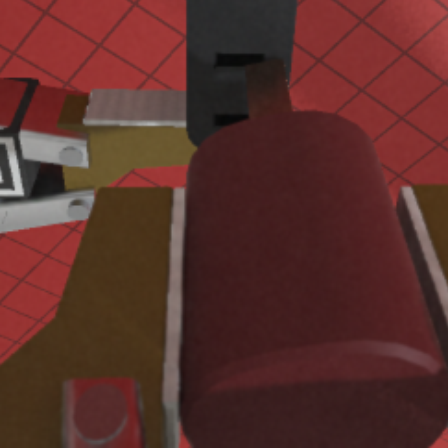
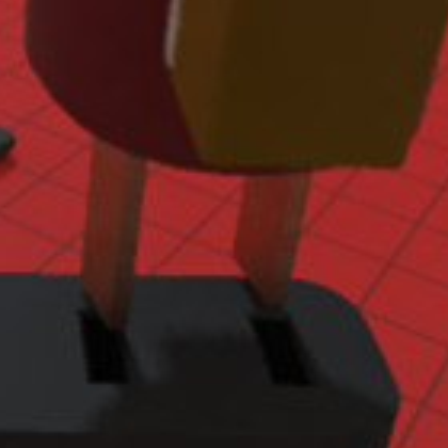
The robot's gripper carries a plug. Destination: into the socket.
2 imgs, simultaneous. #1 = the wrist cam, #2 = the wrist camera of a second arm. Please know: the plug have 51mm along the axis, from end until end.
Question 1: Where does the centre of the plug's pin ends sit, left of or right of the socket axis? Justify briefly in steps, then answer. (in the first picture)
Leading end at [271, 94], socket at [238, 92]
Gap along the axis ≈ 0.3 mm
Pushed straight in, it lands at [271, 92]
Its miss has a component of 33.0 px right
Scale that way ≈ 5.97 px/mm
Offset = 33.0 / 5.97 = 5.5 mm
Final answer: right

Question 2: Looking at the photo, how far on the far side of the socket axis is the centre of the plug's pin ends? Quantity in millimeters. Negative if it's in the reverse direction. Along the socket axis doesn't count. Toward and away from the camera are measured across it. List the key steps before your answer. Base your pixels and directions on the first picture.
The first picture: leading end at [271, 94], socket at [238, 92]
The second picture: leading end at [181, 294], socket at [193, 346]
Let g be the gap along the axis, d the offset away from the first picture's camera, and s the offset to the right in the first picture
s ≈ 5.5 mm
In the first picture it looks 0.6 mm out along the axis: 0.63 g + 0.78 d - 0.03 s = 0.6
In the second picture it looks -1.5 mm across the axis (right is positive): 0.92 d - 0.4 s = -1.5
Solving: g = 0.3 mm, d = 0.8 mm
Final answer: +0.8

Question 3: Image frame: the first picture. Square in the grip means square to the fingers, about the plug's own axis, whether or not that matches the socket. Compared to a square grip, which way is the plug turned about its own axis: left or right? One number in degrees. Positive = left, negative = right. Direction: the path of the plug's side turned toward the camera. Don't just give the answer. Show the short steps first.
Across its leading end, its midline runs from [253, 97] to [289, 90]
Square in the fingers, that would run from [252, 94] to [290, 94]
So it's rolled about 14° left
Final answer: +14

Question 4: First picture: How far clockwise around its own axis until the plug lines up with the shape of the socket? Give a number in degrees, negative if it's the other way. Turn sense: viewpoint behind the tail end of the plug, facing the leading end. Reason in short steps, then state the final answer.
Across its leading end, its midline runs from [253, 97] to [289, 90]
Matched to the socket, that would run from [252, 94] to [290, 94]
So it's rolled about 14° counterclockwise
Final answer: +14
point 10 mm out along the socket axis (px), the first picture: [241, 134]
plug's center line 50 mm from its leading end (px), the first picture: [317, 414]
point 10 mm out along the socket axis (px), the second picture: [211, 229]
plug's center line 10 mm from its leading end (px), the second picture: [198, 182]
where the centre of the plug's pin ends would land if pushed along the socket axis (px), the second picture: [181, 297]
